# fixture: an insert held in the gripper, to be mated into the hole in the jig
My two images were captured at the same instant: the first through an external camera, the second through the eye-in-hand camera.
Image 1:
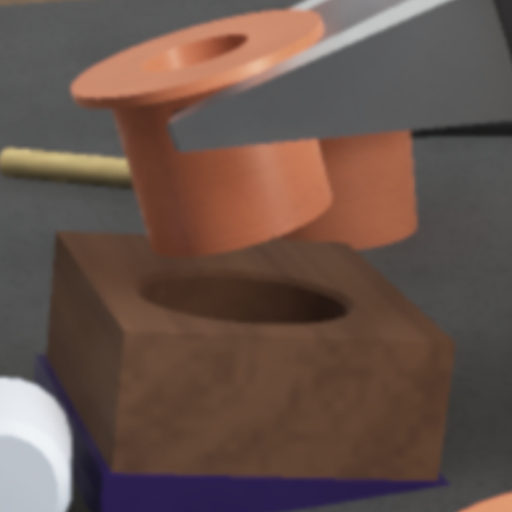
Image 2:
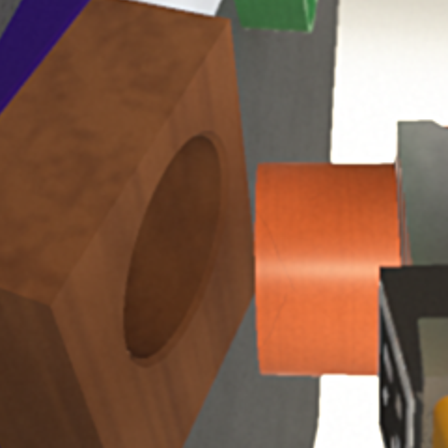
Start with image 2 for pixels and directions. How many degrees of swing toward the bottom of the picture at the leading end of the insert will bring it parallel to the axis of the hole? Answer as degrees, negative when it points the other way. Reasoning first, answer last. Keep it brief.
Leading end at [260, 266]
10 mm back along its center line: [325, 266]
If it were straight, that would be at [321, 285]
The difference has a component of 18.8 px toward the top of the picture
At about 6.54 px/mm, that's 18.8 / 6.54 = 2.9 mm
Its tail end leans asin(2.9 / 10) = 17° that way, so its leading end points toward the bottom of the picture
Final answer: -17
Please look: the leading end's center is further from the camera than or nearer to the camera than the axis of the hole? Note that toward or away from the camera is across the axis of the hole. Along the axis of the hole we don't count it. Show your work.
Image 2: leading end at [260, 266], hole at [181, 248]
Image 1: leading end at [241, 222], hole at [243, 295]
Let g be the gap along the axis, d the offset away from image 2's camera, and s the offset downward in image 2
s ≈ -1.0 mm
In image 2 it looks 12.7 mm out along the axis: 0.94 g + 0.34 d = 12.7
In image 1 it looks -1.7 mm across the axis (right is positive): -0.72 d + 0.69 s = -1.7
Solving: g = 13.0 mm, d = 1.4 mm
Final answer: further
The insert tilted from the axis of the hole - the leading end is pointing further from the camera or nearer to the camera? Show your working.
If it were straight, the insert would be seen about 75° from end-on
It's seen about 87° from end-on
Its tail end leans 87 - 75 = 12° further from the camera, so its leading end points nearer to the camera
Final answer: nearer
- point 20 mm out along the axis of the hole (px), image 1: [254, 183]
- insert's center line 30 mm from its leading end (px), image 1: [196, 56]
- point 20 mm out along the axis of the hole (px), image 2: [299, 285]
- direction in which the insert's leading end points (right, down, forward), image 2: [-0.99, 0.02, 0.16]
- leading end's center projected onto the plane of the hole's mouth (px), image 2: [186, 243]
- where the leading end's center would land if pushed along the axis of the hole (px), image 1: [233, 294]
